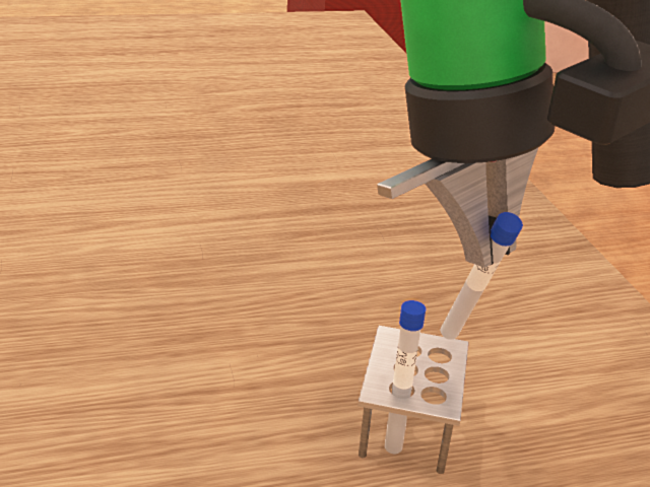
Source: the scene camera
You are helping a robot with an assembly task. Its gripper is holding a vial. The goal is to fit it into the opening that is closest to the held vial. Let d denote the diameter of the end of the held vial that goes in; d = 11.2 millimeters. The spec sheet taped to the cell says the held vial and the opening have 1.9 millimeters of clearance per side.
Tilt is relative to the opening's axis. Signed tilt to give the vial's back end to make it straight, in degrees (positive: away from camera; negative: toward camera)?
+18°
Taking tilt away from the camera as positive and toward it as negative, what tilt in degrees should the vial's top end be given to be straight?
+18°
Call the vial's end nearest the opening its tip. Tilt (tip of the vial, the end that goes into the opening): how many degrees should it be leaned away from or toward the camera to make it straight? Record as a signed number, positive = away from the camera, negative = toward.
-18°
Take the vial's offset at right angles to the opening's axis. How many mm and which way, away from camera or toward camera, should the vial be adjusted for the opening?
2.6 mm away from the camera.
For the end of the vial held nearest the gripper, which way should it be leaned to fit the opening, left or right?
left
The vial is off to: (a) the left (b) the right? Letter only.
b
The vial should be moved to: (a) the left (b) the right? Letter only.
a
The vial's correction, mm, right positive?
-3.1 mm
